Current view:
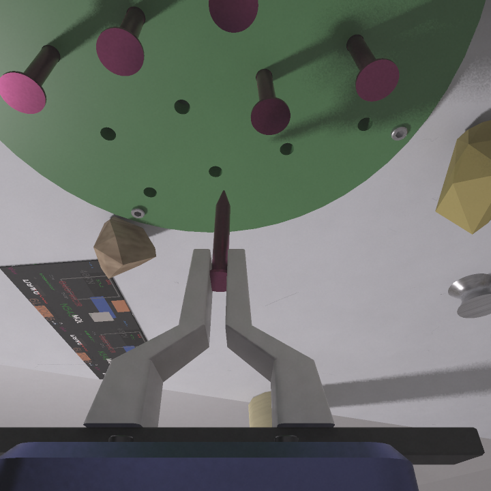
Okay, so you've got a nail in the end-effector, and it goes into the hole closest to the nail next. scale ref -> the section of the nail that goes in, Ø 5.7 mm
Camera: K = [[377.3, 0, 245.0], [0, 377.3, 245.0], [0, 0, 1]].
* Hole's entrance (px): [215, 171]
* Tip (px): [223, 191]
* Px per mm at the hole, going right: 2.2
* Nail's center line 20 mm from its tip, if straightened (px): [224, 227]
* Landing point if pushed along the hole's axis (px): [223, 159]
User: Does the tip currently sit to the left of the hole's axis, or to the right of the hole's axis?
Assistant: Right
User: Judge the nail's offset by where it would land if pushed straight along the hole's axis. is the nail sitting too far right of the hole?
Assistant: yes
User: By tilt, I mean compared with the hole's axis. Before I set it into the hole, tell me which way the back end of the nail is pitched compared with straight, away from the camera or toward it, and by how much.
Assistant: Away from the camera by 4.1°
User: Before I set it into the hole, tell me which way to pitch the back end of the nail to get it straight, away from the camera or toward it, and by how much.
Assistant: Toward the camera by 4.1°
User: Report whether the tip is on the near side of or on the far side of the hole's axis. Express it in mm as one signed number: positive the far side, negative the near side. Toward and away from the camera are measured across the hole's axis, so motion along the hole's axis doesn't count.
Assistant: -7
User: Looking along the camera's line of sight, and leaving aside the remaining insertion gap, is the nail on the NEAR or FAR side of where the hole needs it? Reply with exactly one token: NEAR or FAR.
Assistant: NEAR
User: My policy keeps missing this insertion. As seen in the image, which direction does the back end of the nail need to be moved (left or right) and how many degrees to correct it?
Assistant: Right, 2.1 degrees
